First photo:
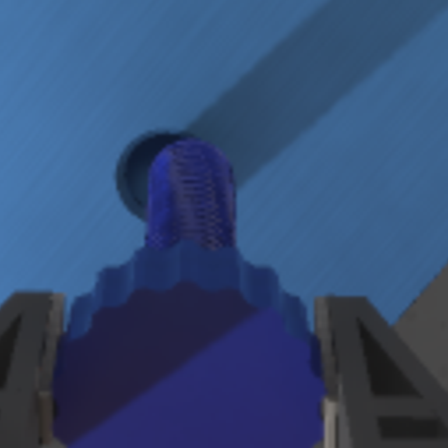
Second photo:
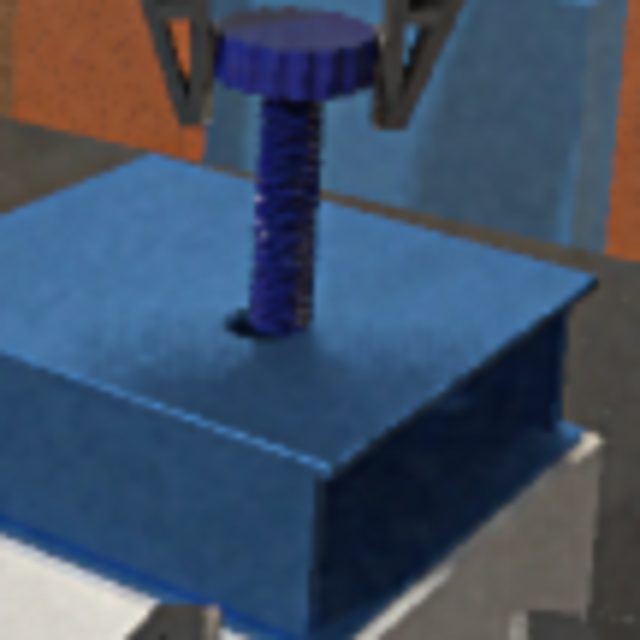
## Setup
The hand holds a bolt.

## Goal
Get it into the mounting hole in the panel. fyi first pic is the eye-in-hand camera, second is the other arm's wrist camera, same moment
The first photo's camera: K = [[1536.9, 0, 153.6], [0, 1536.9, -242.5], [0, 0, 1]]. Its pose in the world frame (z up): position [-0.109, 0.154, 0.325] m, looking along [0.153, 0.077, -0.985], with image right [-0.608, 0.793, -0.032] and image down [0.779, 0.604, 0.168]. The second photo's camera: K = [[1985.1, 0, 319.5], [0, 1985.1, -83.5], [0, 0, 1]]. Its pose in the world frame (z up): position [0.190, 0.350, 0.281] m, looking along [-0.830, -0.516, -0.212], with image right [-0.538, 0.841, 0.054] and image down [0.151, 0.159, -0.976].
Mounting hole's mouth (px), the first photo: [167, 178]
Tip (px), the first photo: [192, 177]
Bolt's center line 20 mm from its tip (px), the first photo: [190, 261]
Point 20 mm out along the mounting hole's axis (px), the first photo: [163, 262]
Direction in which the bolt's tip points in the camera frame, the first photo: [0.03, -0.17, 0.99]
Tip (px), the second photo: [280, 321]
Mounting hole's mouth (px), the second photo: [261, 323]
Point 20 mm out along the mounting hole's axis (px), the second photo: [268, 197]
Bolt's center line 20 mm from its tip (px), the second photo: [287, 196]
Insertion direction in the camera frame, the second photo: [-0.05, 0.98, 0.21]
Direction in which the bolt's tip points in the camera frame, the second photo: [-0.05, 0.98, 0.21]
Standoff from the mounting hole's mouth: 0.2 mm
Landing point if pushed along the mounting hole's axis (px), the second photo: [280, 322]
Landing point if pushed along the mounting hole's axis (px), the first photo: [192, 176]
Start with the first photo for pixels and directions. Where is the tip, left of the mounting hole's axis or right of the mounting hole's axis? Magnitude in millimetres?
2.8 mm right
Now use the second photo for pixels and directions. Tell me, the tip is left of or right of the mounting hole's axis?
Right
